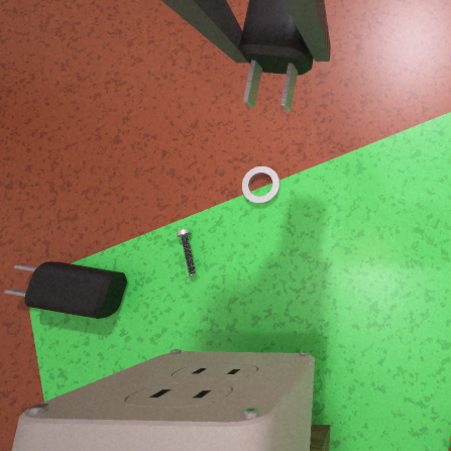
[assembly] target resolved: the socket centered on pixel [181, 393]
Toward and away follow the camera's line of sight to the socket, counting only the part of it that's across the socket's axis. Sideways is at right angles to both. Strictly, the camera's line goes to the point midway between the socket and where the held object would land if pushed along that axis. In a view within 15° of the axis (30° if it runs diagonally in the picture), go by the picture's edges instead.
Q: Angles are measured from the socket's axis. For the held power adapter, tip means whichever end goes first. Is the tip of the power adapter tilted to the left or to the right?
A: The tip is tilted to the left.
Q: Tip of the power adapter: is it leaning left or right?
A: Left.
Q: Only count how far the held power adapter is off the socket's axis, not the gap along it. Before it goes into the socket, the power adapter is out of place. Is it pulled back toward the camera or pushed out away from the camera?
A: Pulled back
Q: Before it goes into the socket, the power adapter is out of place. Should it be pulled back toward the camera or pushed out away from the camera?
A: Pushed out
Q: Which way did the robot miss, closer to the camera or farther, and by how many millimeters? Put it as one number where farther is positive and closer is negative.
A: -20 mm
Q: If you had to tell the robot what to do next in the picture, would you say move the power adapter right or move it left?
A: I'd say move it left.
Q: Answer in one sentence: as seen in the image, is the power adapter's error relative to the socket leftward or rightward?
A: Its error is rightward.
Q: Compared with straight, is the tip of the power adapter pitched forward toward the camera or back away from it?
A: The tip is pitched back away from the camera.
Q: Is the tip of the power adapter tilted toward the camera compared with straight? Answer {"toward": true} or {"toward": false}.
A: {"toward": false}
